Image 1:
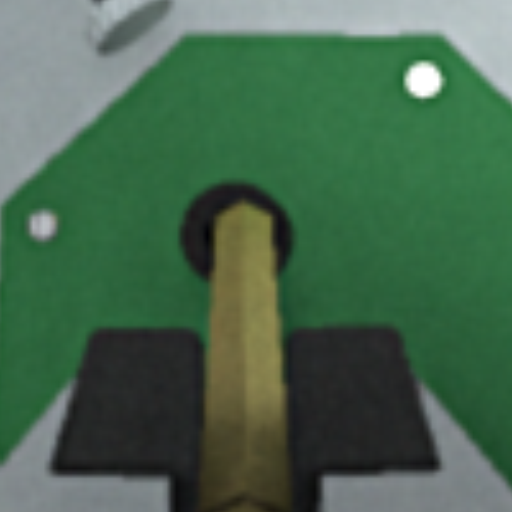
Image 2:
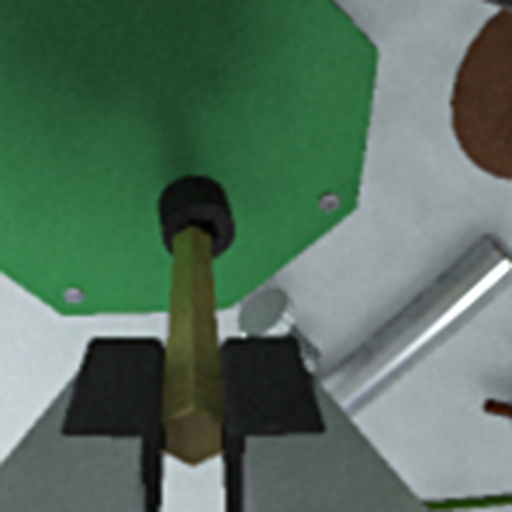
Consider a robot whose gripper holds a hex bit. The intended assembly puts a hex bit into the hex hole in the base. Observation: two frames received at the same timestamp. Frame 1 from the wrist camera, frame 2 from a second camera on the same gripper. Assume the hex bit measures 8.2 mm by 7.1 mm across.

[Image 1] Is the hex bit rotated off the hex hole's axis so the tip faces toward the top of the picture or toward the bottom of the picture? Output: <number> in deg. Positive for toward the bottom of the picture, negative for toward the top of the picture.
-21
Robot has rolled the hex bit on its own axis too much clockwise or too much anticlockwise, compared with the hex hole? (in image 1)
clockwise
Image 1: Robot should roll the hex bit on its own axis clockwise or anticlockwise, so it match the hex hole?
anticlockwise
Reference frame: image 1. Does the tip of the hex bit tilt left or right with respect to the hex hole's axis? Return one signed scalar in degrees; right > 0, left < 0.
-6
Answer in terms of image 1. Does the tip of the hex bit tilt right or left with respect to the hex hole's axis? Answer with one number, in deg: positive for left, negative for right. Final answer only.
+6
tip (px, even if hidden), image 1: x=243, y=229
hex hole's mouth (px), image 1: x=233, y=234
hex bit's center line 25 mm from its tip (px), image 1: x=244, y=293
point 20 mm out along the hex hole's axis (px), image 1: x=213, y=225
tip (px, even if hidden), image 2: x=192, y=245
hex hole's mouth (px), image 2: x=199, y=234
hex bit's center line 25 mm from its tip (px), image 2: x=192, y=284
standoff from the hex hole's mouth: 3 mm
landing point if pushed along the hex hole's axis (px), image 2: x=190, y=236
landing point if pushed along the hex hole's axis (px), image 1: x=246, y=230
